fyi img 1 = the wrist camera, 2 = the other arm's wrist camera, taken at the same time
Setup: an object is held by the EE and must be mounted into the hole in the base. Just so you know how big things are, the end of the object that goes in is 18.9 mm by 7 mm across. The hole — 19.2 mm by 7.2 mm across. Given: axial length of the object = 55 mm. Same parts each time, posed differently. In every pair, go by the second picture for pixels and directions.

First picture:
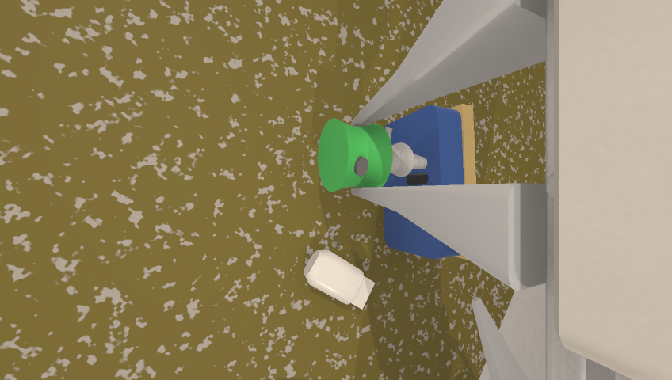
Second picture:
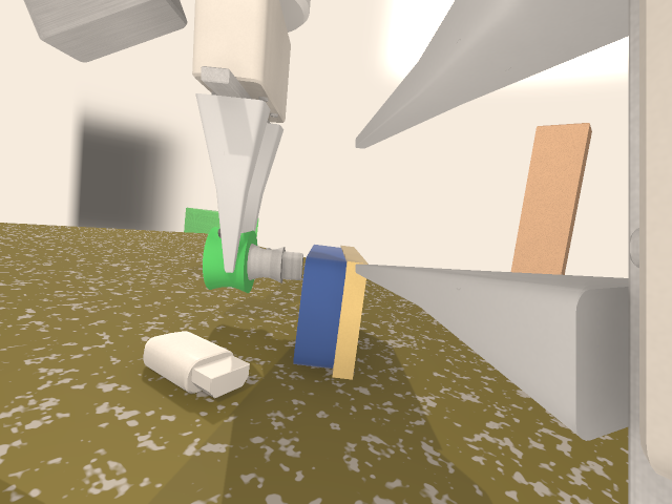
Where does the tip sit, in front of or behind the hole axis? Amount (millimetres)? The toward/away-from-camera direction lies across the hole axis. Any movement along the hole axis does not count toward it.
9.6 mm behind

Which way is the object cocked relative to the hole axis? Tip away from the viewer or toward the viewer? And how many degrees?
0°

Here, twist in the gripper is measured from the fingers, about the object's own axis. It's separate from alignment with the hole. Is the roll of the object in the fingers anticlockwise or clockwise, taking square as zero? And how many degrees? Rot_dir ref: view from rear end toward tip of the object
21° clockwise

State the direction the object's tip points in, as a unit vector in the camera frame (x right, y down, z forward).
[1.00, 0.10, 0.02]

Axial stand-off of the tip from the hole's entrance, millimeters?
4.5 mm

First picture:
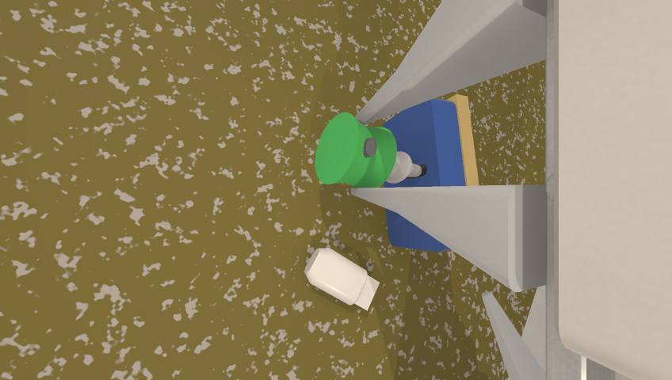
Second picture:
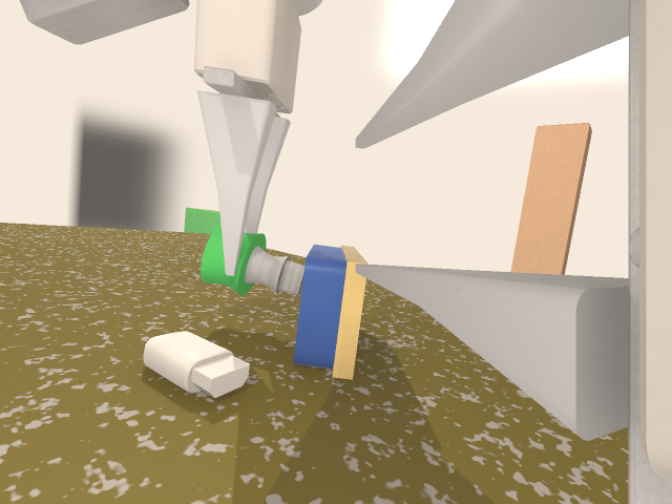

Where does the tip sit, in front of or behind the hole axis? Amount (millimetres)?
0.8 mm behind

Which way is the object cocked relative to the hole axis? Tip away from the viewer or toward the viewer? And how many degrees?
7° toward

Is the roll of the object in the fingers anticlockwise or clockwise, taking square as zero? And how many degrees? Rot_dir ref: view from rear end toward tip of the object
1° clockwise

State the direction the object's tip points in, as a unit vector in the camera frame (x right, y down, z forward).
[0.95, 0.31, -0.11]

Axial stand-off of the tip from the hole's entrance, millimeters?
2.9 mm

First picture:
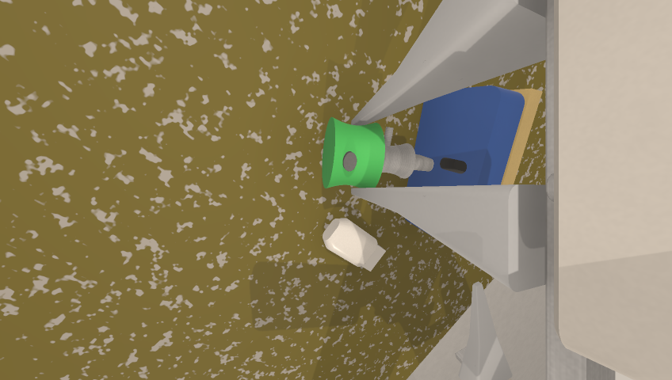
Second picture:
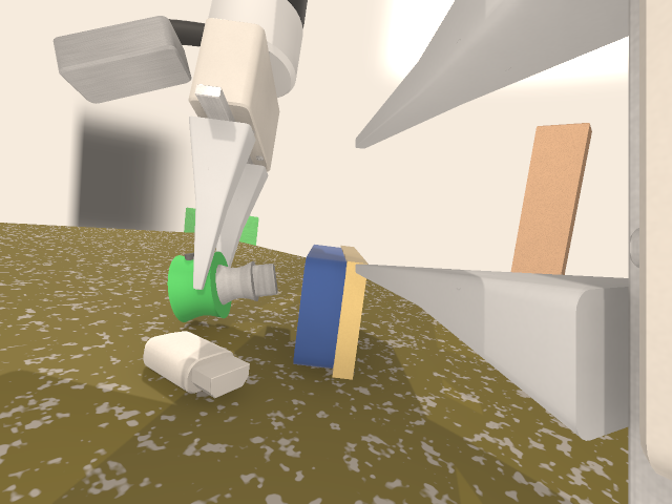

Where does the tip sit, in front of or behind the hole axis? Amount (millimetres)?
0.6 mm behind

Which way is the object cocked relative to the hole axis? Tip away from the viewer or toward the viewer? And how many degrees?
3° toward

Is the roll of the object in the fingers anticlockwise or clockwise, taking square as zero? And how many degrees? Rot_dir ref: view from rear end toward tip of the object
17° clockwise

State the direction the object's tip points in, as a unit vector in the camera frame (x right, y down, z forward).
[0.99, -0.10, 0.00]

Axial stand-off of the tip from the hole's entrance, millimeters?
18.9 mm

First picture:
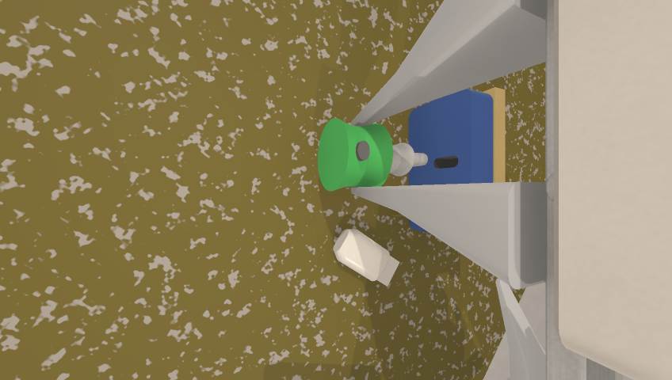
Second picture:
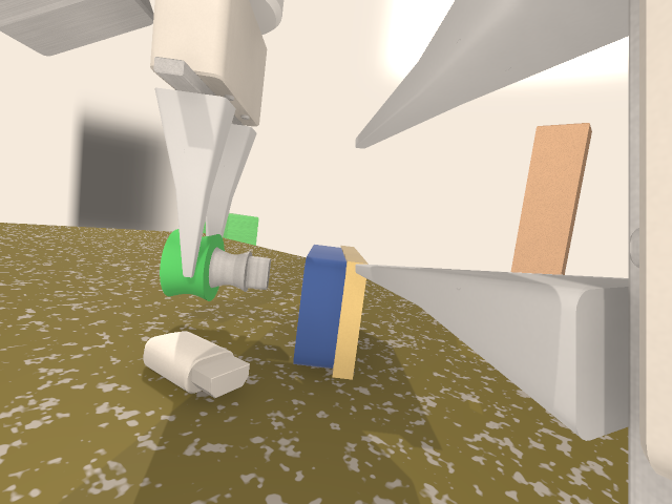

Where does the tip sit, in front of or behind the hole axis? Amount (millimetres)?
0.0 mm

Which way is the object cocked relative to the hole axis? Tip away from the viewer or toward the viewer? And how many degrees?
0°

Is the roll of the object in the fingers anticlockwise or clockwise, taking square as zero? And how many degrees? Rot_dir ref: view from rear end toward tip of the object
0°

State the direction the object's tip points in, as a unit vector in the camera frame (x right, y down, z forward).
[0.99, 0.12, 0.02]

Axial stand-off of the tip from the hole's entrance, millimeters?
23.1 mm
